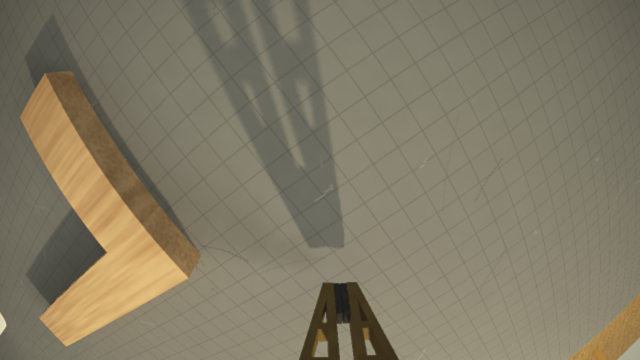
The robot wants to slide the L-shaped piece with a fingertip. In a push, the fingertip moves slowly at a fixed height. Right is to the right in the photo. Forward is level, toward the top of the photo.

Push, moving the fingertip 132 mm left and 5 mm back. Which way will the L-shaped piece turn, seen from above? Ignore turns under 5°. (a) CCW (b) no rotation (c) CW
b

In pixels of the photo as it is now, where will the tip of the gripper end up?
(78, 273)

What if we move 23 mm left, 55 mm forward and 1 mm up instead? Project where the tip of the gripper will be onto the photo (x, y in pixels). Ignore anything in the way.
(271, 152)

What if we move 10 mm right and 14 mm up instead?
(369, 311)

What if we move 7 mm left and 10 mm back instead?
(321, 305)

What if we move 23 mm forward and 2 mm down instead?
(341, 236)

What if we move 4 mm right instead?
(348, 288)
